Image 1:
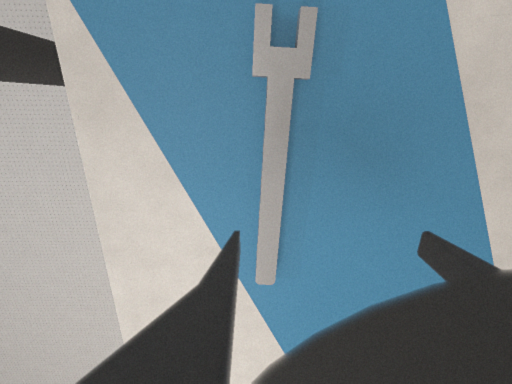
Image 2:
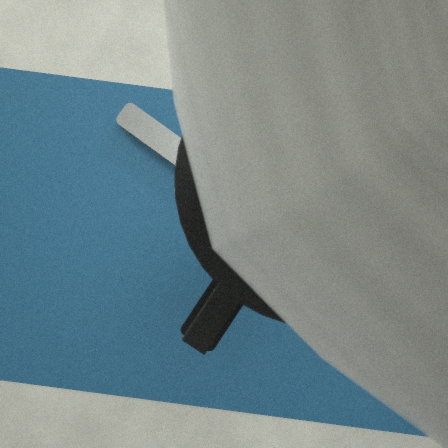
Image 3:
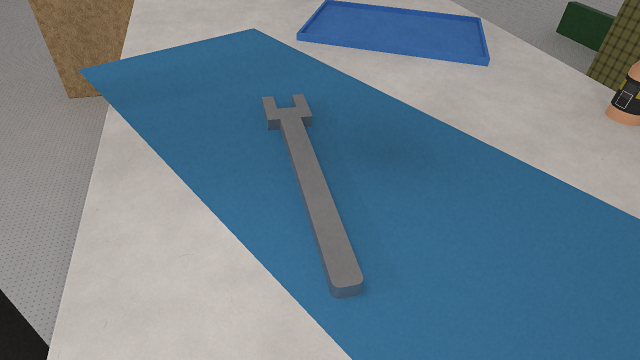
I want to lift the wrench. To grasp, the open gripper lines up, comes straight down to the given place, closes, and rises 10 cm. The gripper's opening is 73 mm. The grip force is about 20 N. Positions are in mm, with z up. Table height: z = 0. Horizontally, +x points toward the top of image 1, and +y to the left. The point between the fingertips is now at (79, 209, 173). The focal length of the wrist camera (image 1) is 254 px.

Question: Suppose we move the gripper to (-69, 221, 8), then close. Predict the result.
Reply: It swings in the fingers, since they grip too far from its center of mass.

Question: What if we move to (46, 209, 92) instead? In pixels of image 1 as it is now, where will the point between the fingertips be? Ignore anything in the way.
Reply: (295, 224)

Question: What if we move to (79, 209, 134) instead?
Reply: (309, 204)

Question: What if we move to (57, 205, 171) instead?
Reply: (332, 285)
